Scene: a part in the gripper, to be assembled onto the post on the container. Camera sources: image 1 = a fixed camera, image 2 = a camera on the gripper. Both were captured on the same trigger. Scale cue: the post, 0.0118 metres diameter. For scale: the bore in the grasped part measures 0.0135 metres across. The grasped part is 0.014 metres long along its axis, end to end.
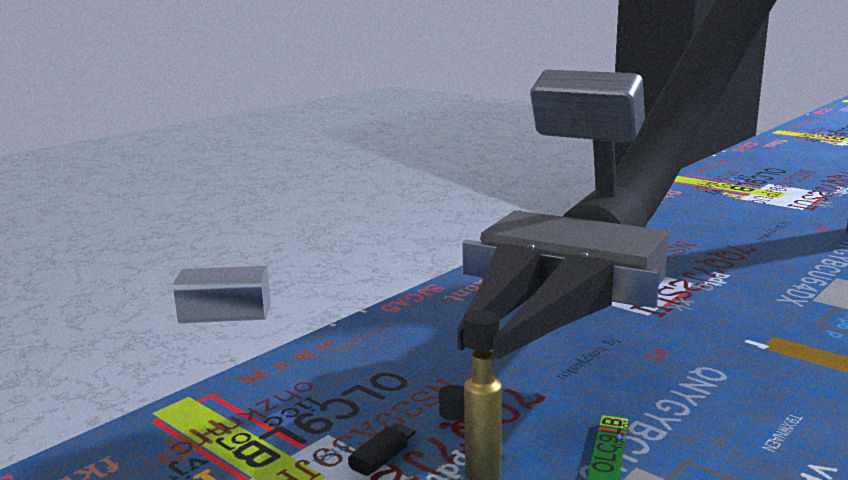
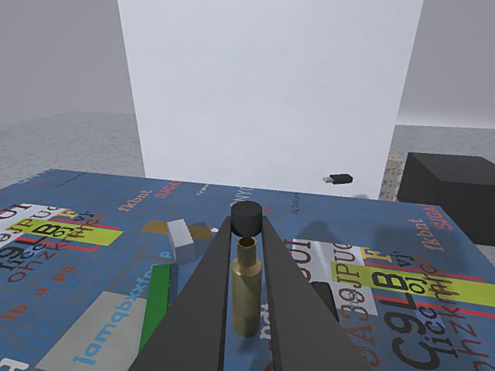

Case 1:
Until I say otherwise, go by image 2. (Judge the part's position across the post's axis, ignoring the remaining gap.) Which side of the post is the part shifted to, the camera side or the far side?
The far side, 2 mm.
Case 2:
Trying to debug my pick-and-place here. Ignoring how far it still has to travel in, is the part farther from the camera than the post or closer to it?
Farther
